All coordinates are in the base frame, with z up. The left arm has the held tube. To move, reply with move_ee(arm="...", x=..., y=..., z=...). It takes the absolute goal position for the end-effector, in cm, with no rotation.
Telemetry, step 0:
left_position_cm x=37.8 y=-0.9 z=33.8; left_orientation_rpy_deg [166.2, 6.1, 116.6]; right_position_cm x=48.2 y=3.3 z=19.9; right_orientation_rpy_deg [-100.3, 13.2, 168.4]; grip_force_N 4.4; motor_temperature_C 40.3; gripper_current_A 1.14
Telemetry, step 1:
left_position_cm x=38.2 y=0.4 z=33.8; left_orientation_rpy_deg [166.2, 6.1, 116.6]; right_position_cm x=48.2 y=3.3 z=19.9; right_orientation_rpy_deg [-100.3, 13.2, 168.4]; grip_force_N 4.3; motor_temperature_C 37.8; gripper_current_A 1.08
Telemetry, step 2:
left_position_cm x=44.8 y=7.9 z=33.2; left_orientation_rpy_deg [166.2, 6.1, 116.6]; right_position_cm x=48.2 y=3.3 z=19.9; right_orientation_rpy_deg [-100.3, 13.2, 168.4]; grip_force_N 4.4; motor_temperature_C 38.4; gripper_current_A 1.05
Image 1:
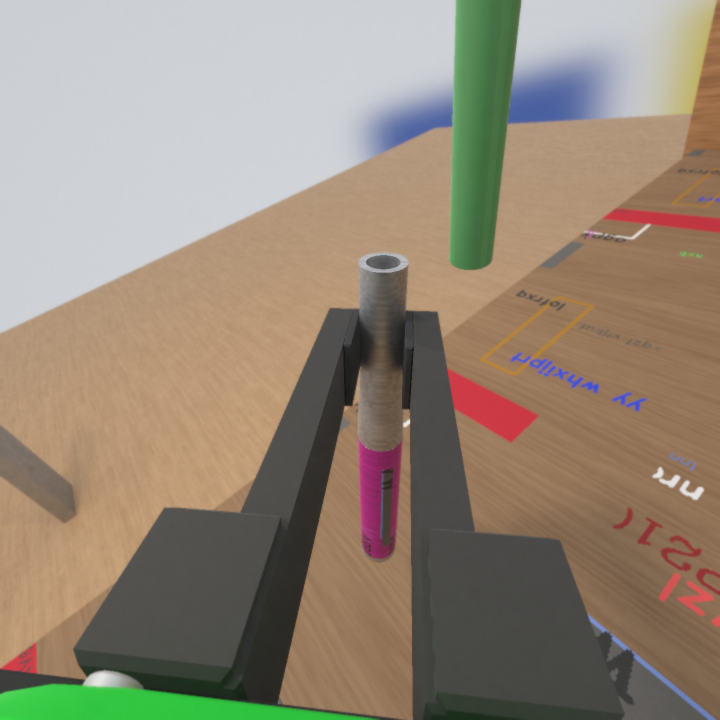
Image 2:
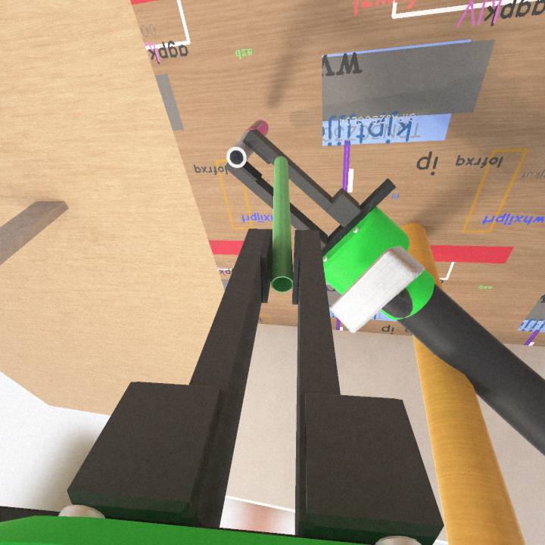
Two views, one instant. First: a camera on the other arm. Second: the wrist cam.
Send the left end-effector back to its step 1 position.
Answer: move_ee(arm="left", x=38.2, y=0.4, z=33.8)
